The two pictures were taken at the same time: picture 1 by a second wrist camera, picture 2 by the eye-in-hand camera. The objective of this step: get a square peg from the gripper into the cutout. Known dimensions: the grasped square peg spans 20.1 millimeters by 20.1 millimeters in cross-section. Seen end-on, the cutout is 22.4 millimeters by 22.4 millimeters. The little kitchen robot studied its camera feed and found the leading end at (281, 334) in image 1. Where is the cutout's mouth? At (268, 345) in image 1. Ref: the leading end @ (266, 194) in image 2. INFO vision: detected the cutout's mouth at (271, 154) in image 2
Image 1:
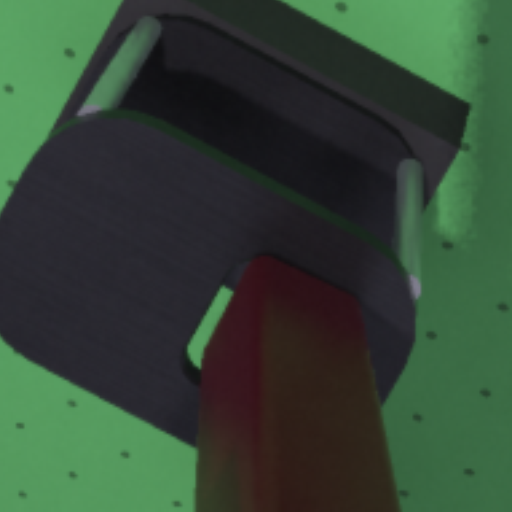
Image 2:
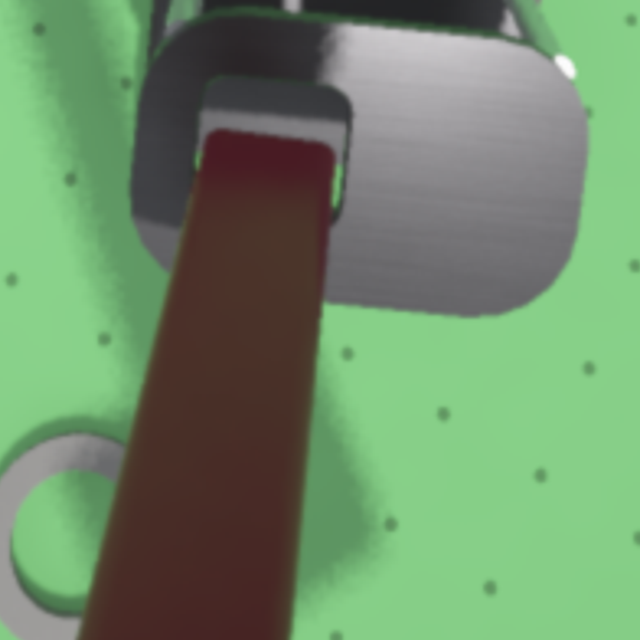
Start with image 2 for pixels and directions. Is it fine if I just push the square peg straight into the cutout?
No. Swing the square peg's rear end 6° right and 8° closer to the camera, pivoting on its leading end. Move the square peg 4.6 mm closer to the camera. Then guide it straight in.
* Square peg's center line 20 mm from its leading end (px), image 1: (286, 399)
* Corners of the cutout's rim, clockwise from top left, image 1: (241, 253), (363, 319), (296, 435), (174, 370)
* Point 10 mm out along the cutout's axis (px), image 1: (261, 381)
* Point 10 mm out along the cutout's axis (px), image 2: (271, 185)
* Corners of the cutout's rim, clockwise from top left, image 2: (205, 75), (352, 90), (336, 232), (190, 217)
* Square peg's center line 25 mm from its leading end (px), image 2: (246, 306)
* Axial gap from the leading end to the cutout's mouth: 3.5 mm
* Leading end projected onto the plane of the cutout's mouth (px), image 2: (266, 183)
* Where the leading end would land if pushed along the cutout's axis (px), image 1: (284, 322)
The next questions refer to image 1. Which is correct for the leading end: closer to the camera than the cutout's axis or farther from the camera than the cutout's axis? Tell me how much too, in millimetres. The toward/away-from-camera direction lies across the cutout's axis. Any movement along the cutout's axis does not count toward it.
4.3 mm closer
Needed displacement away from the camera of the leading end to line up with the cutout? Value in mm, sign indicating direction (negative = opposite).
4.3
